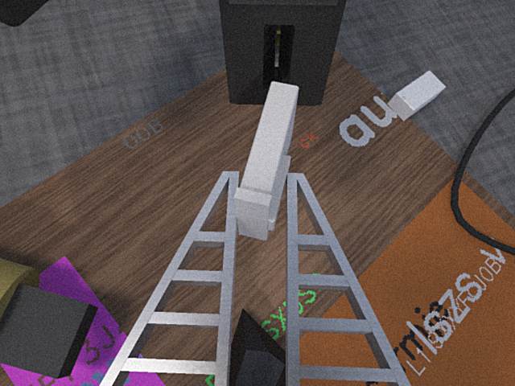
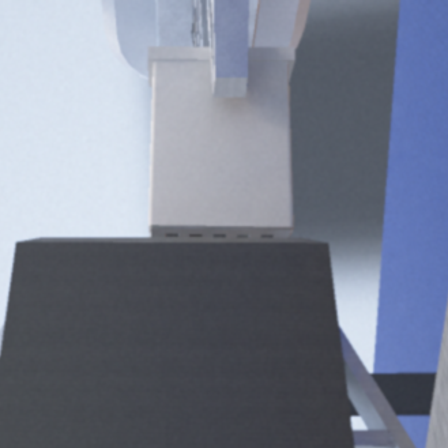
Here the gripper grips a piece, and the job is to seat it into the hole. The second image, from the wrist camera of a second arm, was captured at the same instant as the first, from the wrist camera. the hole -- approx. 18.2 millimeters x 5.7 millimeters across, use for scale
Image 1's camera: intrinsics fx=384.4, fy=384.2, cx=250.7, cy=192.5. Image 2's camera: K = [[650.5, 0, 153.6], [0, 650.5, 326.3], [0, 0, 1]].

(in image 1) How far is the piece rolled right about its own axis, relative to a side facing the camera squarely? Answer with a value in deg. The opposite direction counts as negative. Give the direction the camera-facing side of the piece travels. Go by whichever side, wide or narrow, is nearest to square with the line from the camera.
-6

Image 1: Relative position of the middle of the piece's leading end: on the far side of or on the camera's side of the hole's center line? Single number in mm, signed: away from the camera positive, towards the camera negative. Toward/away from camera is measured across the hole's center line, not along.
6.8

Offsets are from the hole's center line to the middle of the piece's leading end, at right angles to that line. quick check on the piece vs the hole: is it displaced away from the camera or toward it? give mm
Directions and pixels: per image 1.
away from the camera, 6.8 mm

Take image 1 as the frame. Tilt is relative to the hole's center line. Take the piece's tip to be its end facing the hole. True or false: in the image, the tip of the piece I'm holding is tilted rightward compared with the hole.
True

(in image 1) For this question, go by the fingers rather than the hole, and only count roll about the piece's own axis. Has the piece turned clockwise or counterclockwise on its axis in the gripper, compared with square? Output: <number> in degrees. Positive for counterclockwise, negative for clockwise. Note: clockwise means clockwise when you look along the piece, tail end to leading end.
0
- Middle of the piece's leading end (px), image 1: (282, 110)
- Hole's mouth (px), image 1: (277, 60)
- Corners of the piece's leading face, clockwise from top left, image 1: (271, 79), (299, 85), (291, 136), (269, 131)
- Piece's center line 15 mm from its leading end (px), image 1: (266, 171)
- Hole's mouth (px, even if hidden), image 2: (165, 280)
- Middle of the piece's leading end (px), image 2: (219, 236)
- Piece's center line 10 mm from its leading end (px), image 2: (219, 166)
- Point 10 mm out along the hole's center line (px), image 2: (166, 213)
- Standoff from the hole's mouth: 7.5 mm
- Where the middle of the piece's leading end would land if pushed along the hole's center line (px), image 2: (221, 287)
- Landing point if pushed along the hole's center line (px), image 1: (282, 83)

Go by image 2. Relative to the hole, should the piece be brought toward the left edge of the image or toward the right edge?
It should be brought toward the left edge.

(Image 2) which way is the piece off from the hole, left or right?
right
